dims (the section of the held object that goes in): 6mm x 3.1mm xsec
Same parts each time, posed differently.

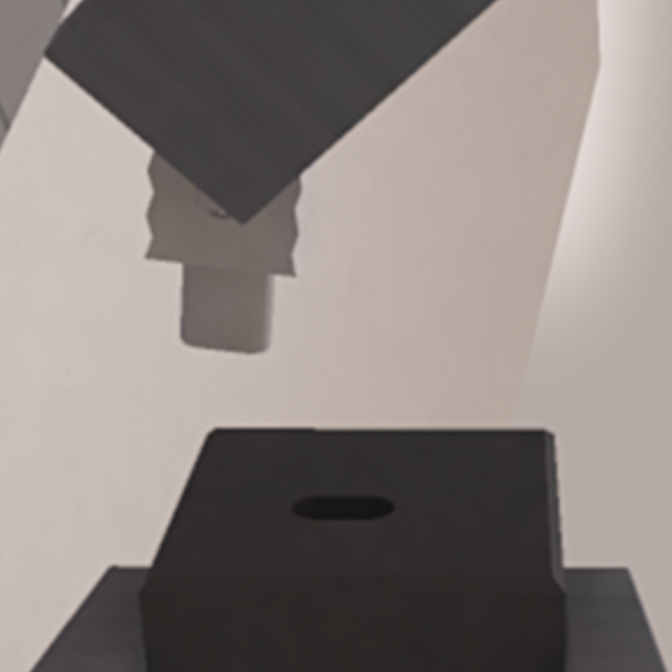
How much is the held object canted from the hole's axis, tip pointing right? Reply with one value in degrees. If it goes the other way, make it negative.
-6.4

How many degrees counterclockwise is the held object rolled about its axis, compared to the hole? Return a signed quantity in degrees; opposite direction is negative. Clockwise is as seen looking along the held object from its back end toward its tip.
-1.7
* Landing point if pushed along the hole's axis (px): (235, 487)

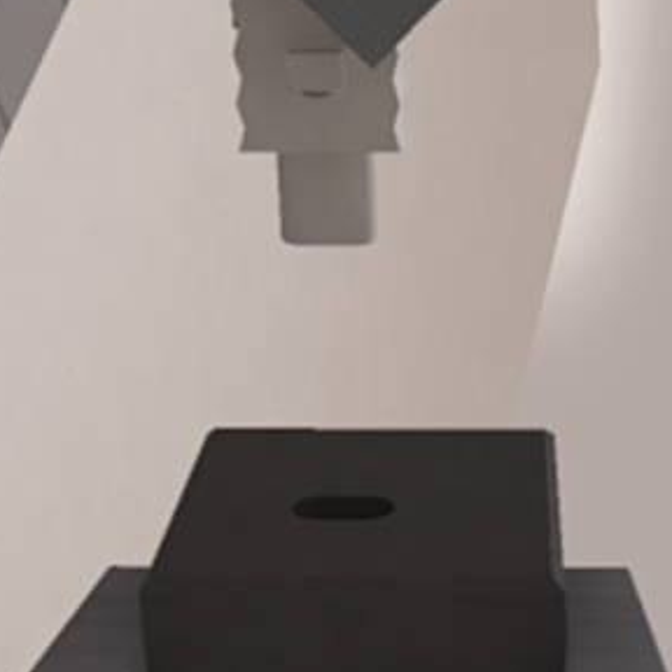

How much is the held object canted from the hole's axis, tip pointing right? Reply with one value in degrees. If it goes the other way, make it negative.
0.0

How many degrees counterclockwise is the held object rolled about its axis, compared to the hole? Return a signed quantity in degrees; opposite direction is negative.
0.0
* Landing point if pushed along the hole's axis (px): (340, 508)

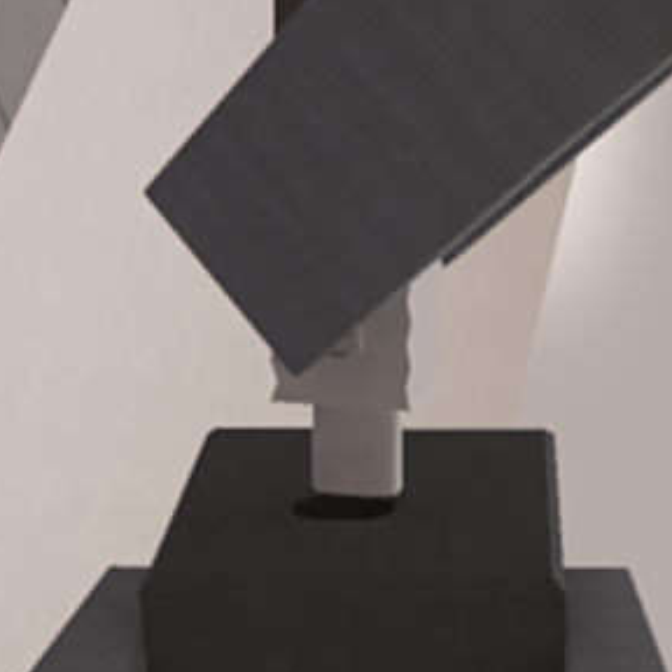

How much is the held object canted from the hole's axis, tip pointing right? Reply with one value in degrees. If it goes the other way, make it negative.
-2.5

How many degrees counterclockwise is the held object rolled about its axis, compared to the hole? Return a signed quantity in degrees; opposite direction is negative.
-14.0
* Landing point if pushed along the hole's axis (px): (356, 496)

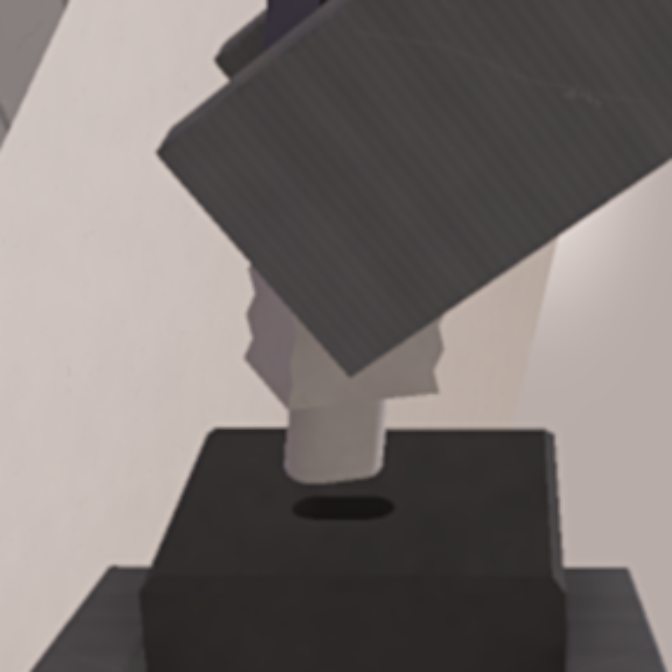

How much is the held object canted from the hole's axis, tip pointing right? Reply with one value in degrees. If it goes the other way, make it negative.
-6.3

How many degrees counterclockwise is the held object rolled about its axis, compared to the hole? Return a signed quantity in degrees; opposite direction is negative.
27.9
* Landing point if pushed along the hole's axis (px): (337, 561)

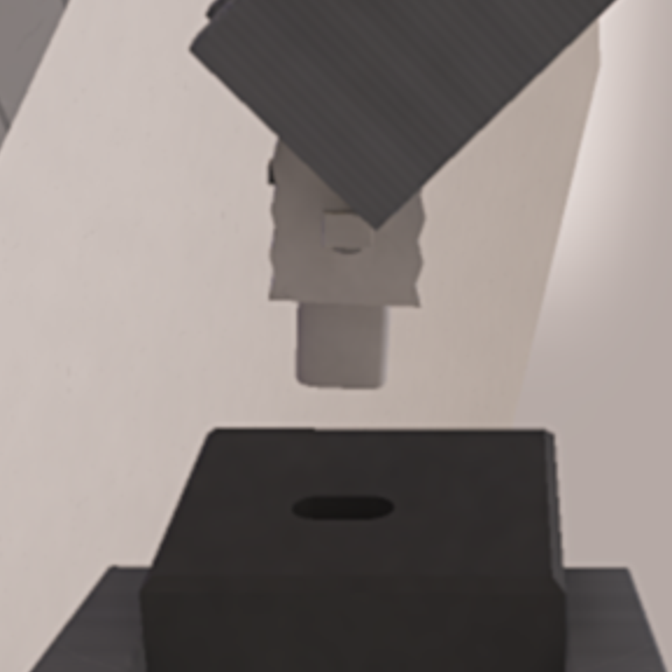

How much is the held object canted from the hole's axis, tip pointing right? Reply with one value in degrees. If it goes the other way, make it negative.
-4.3

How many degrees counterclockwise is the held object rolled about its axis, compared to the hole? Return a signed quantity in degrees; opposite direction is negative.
5.1
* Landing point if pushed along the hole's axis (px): (345, 494)

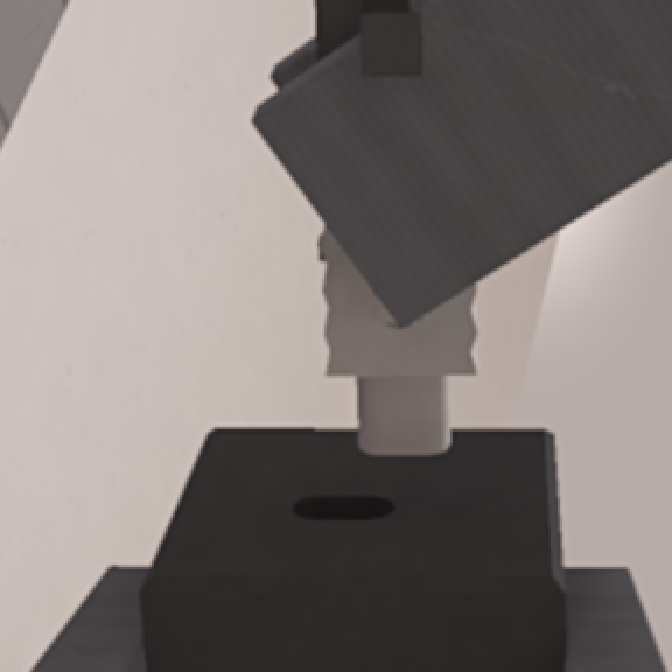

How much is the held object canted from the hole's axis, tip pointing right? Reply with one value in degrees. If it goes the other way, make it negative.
0.0

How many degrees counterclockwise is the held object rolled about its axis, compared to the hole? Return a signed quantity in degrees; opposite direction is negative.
2.5
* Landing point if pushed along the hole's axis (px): (405, 501)

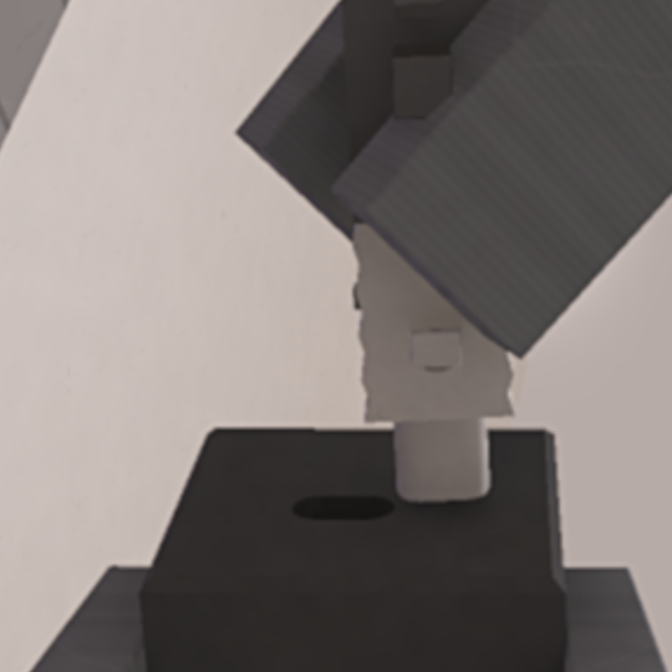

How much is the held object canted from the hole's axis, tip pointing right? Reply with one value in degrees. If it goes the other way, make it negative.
1.8

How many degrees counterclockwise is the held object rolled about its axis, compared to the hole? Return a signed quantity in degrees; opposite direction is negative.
2.8
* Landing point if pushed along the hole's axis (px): (443, 507)

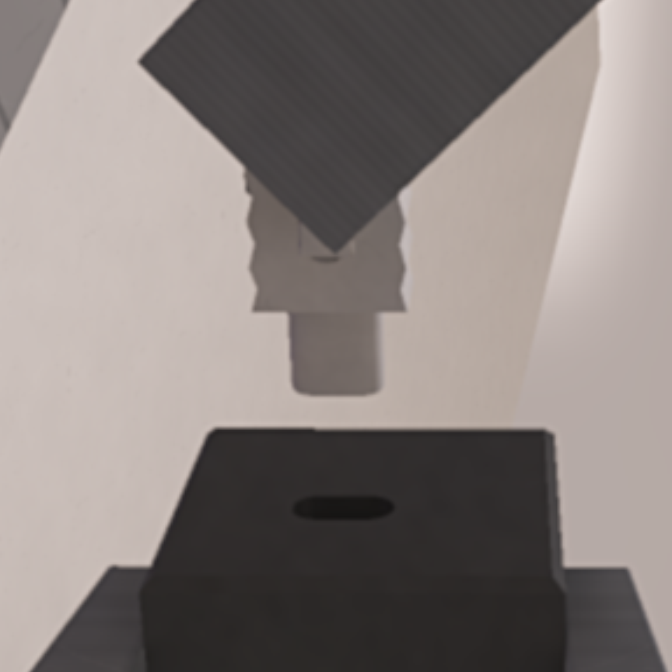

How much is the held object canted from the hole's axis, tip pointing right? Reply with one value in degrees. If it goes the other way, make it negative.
0.0

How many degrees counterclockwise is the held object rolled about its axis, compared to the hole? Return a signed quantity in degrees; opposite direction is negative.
0.0
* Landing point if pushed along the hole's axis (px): (343, 507)
